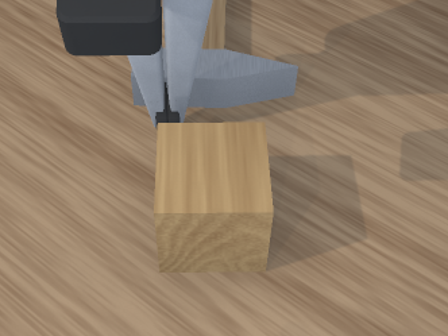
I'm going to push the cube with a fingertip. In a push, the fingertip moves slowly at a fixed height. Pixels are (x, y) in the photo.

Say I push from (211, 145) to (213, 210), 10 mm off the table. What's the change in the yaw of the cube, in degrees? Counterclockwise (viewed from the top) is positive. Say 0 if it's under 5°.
0
